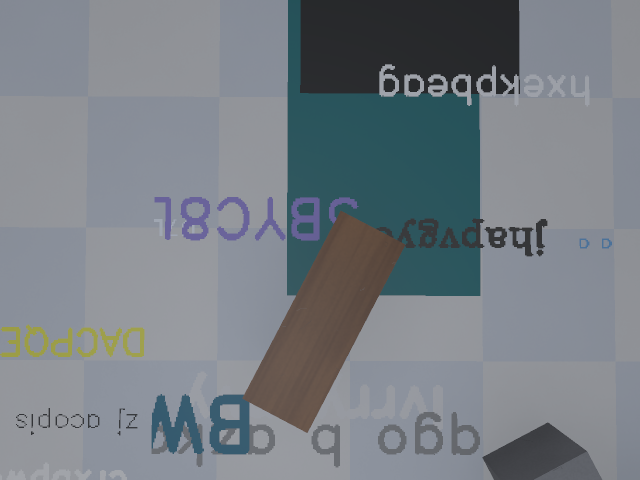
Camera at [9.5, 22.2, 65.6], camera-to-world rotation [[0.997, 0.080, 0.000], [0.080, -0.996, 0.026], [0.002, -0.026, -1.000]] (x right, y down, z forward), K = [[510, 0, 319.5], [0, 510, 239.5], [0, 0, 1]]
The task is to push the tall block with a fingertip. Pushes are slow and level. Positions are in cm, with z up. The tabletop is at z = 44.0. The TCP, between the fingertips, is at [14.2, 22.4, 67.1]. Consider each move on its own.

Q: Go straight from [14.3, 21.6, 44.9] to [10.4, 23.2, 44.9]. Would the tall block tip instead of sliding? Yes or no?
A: No

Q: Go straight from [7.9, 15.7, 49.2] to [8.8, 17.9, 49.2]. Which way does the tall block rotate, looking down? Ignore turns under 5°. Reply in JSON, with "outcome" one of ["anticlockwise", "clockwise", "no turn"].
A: {"outcome": "no turn"}

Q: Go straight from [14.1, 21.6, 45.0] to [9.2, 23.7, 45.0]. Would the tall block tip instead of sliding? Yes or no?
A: No
